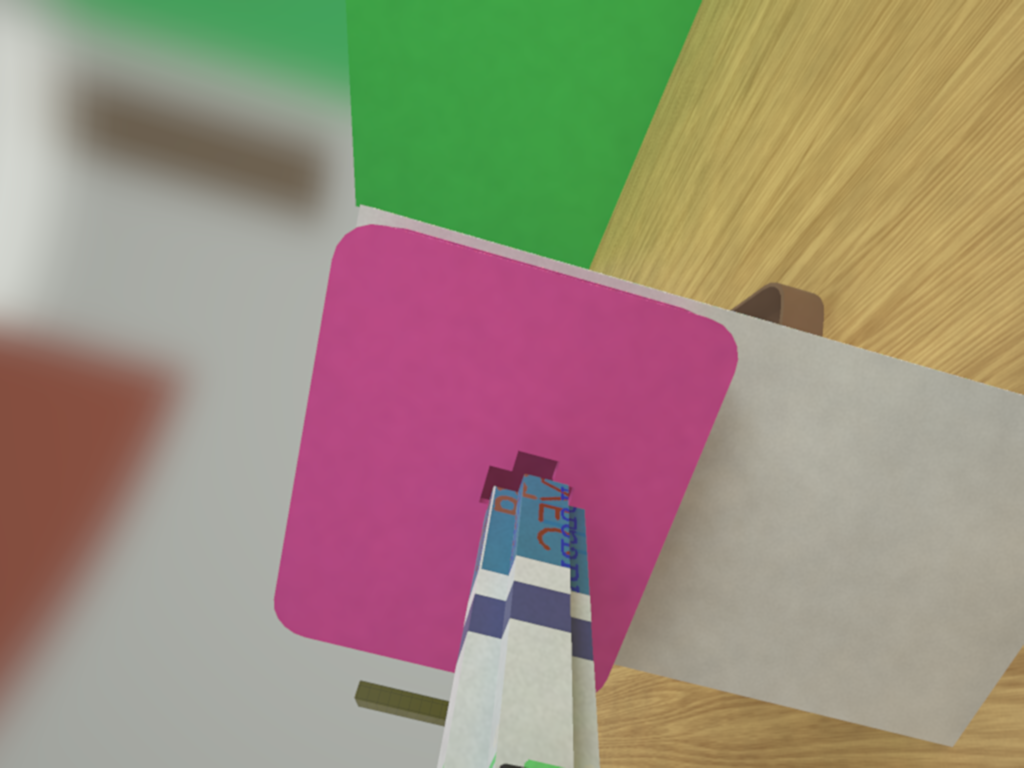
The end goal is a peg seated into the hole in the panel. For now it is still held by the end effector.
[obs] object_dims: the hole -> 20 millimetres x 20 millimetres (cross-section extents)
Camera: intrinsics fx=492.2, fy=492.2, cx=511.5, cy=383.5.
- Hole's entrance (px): [526, 495]
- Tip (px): [533, 513]
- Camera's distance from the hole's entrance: 11.5 cm
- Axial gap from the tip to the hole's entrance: 7.4 mm
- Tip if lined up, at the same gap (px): [526, 512]
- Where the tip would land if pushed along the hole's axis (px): [533, 496]

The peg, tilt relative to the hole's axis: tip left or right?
Right

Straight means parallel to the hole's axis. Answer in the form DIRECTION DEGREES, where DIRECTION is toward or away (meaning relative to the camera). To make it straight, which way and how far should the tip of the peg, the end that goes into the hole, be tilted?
away 13

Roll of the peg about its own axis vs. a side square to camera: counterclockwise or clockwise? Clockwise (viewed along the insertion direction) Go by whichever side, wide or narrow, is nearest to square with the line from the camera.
Clockwise

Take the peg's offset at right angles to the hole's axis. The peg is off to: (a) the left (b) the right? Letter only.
b

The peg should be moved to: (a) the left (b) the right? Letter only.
a
